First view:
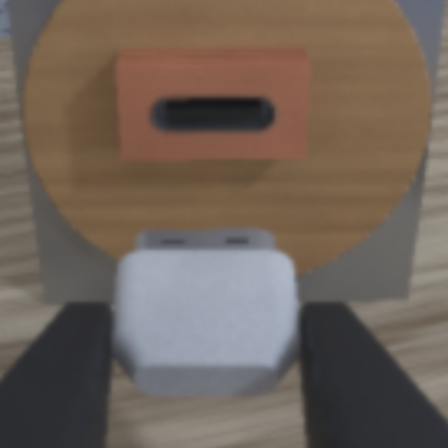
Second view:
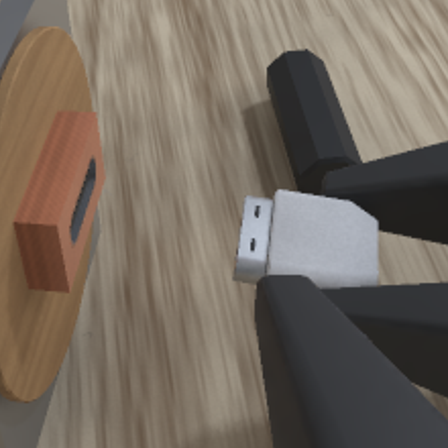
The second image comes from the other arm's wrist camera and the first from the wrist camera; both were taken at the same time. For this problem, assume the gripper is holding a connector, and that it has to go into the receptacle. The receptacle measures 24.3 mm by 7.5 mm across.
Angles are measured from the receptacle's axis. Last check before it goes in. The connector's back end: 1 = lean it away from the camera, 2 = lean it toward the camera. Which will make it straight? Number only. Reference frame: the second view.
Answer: 2
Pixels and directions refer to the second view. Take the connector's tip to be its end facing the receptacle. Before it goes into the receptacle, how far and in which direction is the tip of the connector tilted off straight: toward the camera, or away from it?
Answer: 5.8° toward the camera
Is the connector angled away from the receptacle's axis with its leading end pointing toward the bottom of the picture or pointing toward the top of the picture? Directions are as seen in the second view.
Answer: up
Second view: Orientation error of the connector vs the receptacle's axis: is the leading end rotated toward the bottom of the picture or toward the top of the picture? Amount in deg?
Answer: 5.5° up
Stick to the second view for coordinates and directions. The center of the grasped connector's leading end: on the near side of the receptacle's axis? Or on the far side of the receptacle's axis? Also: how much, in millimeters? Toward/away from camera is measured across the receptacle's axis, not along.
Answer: 3.2 mm to the far side
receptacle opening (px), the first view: (213, 114)
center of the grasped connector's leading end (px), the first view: (205, 243)
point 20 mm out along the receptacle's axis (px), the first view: (214, 166)
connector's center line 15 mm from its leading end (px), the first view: (205, 309)
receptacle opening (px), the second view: (83, 199)
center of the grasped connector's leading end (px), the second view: (238, 236)
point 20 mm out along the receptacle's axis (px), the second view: (171, 205)
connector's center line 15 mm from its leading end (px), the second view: (307, 248)
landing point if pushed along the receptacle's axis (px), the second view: (85, 224)
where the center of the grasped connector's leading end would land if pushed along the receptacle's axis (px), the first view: (205, 142)
